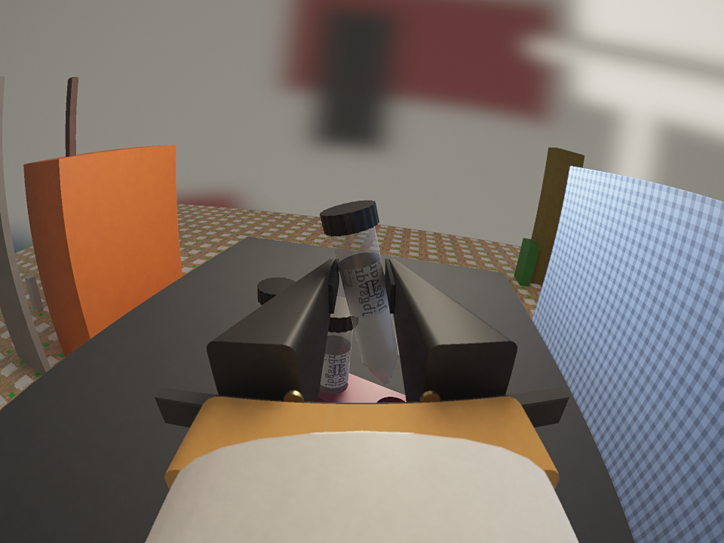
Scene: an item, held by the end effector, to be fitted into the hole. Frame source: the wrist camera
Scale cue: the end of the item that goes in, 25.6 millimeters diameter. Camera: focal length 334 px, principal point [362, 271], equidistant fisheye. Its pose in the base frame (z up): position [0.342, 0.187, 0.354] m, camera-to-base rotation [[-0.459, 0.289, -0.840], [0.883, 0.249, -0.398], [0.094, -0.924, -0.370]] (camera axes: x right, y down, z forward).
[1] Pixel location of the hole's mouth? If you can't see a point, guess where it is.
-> [392, 408]

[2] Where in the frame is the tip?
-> [385, 381]

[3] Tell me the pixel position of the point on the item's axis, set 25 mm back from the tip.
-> [379, 354]

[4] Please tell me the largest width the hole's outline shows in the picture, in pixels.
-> 35

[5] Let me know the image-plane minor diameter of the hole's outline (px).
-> 24

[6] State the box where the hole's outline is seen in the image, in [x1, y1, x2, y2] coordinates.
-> [375, 396, 410, 421]

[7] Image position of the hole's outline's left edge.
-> [375, 405]

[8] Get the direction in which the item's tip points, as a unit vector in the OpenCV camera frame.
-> [0.20, 0.91, 0.37]

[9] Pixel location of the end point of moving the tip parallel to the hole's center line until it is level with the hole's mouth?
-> [382, 402]

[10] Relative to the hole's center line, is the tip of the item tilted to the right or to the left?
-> right

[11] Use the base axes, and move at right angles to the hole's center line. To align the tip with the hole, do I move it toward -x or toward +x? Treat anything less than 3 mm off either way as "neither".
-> neither

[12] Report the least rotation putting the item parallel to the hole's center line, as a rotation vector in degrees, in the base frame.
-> [-15, -8, 0]

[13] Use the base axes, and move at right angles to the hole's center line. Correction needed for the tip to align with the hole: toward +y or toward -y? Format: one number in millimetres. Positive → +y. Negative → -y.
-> 9.7

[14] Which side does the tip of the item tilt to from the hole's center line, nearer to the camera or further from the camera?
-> further

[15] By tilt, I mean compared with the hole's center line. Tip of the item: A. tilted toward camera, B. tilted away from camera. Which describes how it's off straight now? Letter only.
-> B

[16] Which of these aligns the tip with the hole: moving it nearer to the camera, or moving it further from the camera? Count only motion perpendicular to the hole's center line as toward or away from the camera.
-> nearer

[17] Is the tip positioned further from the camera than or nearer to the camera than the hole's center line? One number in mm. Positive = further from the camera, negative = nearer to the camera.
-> 4.6
